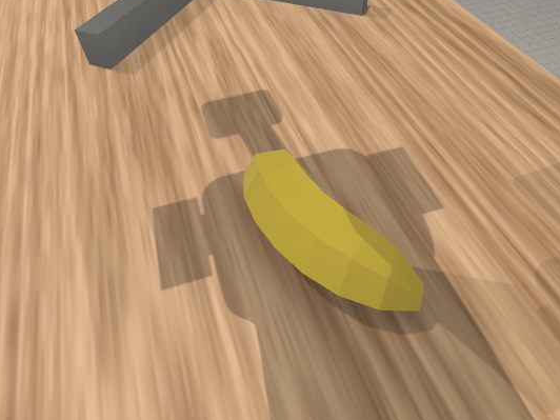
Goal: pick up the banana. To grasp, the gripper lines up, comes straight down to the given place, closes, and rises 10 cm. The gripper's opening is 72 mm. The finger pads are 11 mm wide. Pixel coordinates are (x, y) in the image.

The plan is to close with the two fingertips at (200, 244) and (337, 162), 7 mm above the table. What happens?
It's held firmly, and lifts cleanly.
